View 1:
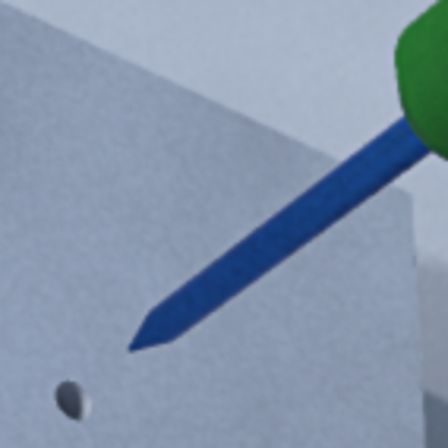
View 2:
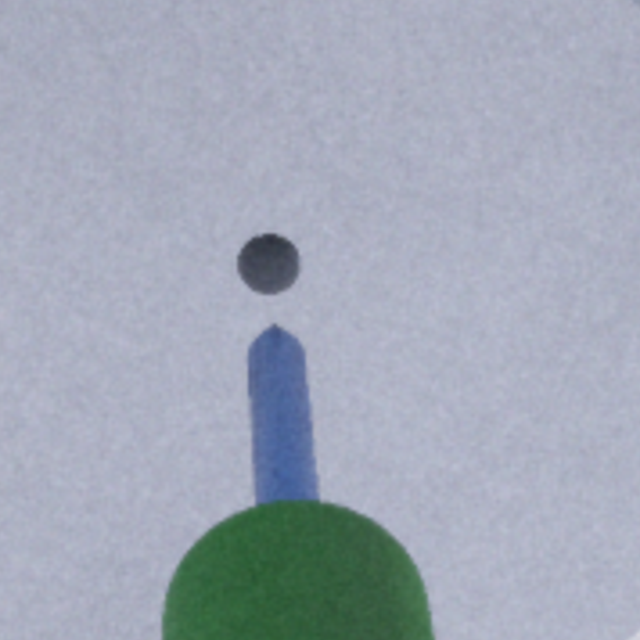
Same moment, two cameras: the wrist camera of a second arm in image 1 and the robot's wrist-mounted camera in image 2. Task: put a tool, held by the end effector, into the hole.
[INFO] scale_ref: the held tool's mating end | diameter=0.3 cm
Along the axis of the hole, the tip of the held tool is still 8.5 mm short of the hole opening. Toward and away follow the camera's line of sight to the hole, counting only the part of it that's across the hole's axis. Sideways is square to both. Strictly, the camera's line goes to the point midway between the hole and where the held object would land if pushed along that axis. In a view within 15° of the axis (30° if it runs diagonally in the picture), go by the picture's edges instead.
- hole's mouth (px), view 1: (73, 400)
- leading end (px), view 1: (129, 349)
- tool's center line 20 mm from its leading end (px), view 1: (295, 225)
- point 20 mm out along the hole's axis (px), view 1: (229, 285)
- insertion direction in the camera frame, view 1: [-0.49, 0.39, 0.78]
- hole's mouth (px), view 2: (268, 264)
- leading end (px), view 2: (273, 327)
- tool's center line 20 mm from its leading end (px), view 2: (285, 473)
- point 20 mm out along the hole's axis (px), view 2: (267, 398)
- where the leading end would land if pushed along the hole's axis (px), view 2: (274, 273)
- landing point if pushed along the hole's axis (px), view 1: (67, 396)

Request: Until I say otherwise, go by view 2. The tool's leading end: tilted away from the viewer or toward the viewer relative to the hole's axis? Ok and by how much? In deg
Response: 0 degrees

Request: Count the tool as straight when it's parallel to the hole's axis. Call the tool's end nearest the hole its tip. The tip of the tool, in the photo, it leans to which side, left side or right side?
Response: left

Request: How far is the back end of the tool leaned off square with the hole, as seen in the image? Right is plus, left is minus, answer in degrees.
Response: 2°

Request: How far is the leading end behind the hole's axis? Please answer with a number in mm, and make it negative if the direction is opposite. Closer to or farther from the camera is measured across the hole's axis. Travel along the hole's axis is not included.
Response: 0.5

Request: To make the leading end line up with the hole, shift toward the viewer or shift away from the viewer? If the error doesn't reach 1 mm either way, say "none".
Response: none
